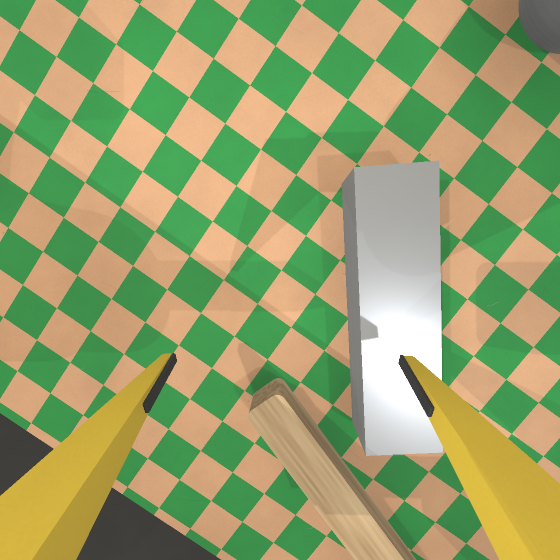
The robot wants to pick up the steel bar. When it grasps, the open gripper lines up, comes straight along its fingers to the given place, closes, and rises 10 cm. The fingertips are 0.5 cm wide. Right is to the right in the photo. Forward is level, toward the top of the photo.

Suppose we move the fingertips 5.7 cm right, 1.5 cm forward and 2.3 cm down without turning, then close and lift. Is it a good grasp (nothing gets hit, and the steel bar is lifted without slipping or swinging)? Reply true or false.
true

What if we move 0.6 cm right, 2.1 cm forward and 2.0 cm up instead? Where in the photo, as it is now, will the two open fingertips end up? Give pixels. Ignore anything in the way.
[166, 320] and [441, 321]

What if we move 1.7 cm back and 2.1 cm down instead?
[194, 373] and [379, 375]

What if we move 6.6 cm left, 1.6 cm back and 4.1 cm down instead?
[99, 355] and [257, 357]

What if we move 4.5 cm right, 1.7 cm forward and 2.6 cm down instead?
[279, 307] and [465, 308]
